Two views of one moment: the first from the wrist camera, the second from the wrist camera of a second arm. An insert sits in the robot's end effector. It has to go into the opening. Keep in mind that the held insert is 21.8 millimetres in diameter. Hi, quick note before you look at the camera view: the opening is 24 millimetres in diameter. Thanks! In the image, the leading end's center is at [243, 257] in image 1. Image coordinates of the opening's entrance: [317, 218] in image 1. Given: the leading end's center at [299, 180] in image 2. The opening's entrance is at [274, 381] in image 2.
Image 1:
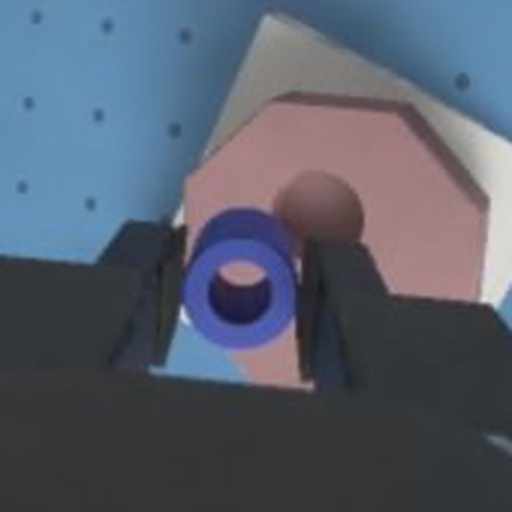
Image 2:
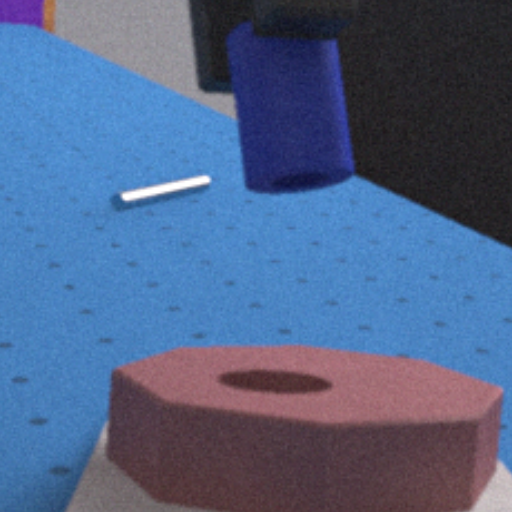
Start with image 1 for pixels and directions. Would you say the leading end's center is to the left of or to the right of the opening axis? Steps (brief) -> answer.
Leading end at [243, 257], opening at [317, 218]
Gap along the axis ≈ 41.4 mm
Pushed straight in, it lands at [299, 215]
Its miss has a component of 18.4 px left
Scale that way ≈ 3.9 px/mm
Offset = 18.4 / 3.9 = 4.7 mm
=> left
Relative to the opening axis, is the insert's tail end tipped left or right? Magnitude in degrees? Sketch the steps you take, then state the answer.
Leading end at [243, 257]
30 mm back along its center line: [240, 292]
If it were straight, that would be at [190, 298]
The difference has a component of 47.4 px right
At about 5.09 px/mm, that's 47.4 / 5.09 = 9.3 mm
Its tail end leans asin(9.3 / 30) = 18° that way, so its leading end points left
=> 18° right
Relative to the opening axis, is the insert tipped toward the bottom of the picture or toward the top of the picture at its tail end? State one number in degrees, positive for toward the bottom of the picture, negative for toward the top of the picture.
-3
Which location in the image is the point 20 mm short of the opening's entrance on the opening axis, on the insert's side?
[294, 237]
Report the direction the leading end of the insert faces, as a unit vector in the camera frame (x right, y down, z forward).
[0.06, -0.25, 0.97]
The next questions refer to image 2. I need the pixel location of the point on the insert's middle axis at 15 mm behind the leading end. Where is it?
[290, 108]
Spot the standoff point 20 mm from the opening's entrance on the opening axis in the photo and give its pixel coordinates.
[282, 284]
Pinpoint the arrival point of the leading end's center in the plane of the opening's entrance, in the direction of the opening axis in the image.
[284, 386]
